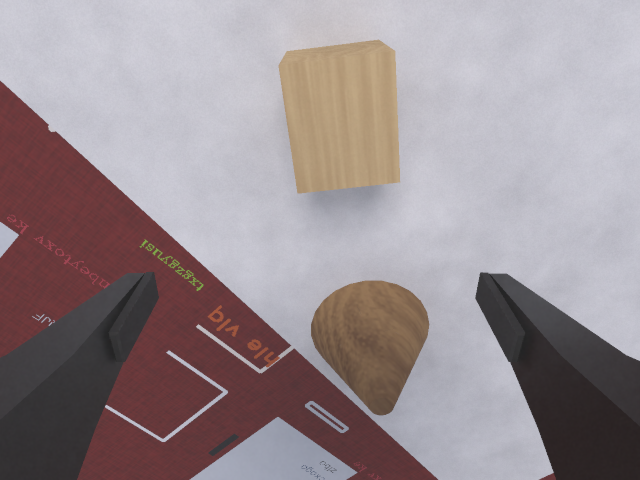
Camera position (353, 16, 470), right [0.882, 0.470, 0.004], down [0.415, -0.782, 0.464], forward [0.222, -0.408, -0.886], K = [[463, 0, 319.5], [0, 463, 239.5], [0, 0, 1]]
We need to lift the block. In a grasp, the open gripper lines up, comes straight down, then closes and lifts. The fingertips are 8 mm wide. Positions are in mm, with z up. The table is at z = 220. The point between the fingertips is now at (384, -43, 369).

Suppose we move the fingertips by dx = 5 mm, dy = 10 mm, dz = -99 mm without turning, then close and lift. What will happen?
It's held firmly, and lifts cleanly.
